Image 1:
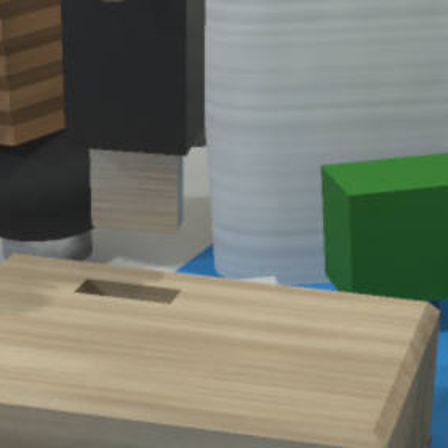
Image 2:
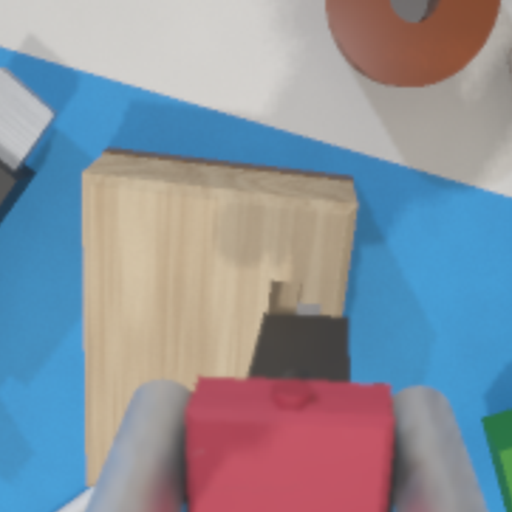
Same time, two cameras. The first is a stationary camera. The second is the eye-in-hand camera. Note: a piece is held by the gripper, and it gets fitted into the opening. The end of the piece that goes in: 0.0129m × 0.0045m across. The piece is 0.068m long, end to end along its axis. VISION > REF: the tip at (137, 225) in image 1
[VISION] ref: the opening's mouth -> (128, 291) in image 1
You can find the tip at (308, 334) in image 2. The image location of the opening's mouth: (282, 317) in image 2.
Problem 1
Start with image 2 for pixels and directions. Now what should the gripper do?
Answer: Swing the piece's back end 3 degrees right, pivoting on its tip. Turn it 5 degrees clockwise, as seen from its back end. Move the piece 5.1 mm left. Then slide it straight in.
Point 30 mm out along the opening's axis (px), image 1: (128, 91)
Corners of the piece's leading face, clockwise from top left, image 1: (100, 217), (181, 223), (175, 233), (94, 227)
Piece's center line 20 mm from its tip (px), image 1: (136, 94)
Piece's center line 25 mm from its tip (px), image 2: (302, 385)
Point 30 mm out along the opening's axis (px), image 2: (279, 375)
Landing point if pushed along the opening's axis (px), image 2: (308, 319)
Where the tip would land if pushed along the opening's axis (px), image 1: (137, 279)
